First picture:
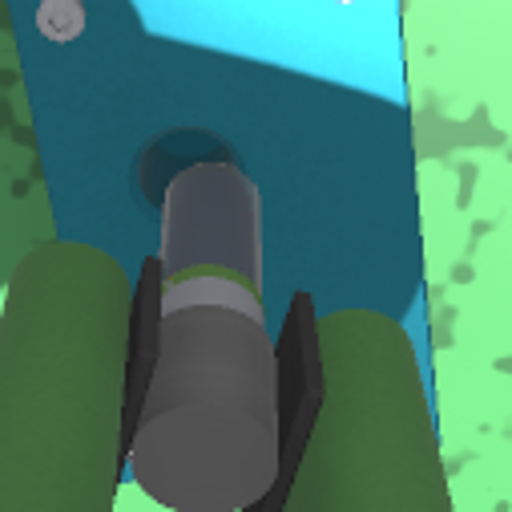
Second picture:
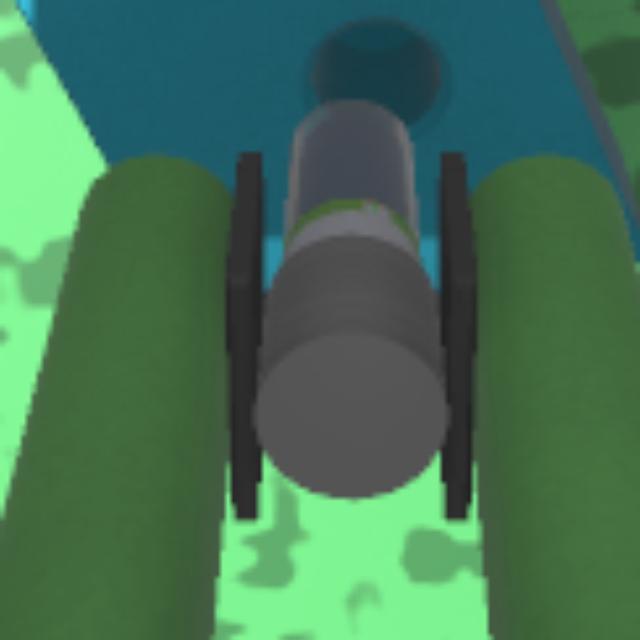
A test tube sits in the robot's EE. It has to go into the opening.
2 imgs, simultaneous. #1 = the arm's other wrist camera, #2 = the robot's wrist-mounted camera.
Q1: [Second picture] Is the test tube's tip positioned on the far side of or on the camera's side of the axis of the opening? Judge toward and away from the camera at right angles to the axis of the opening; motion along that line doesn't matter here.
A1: far side
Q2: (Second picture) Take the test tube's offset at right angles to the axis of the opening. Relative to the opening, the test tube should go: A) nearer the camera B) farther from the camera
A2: A
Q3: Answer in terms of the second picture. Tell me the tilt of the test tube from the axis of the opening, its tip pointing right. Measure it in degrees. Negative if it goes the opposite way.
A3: -0.1
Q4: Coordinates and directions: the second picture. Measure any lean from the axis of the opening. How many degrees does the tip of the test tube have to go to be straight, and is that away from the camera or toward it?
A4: 5.5°, toward the camera
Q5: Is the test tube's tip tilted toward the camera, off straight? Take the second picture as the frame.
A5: No.
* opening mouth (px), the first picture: [187, 179]
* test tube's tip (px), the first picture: [212, 198]
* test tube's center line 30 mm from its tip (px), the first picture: [206, 399]
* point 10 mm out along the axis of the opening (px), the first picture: [186, 226]
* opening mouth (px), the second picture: [377, 85]
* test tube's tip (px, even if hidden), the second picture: [351, 149]
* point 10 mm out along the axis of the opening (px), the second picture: [378, 147]
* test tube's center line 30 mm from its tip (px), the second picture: [351, 354]
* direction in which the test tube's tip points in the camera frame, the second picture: [0.00, -0.30, 0.95]
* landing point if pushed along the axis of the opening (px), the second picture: [351, 107]
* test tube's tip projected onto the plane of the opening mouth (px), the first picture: [211, 167]
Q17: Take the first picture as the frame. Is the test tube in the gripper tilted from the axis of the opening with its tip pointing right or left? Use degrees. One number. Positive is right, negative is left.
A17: 1.4
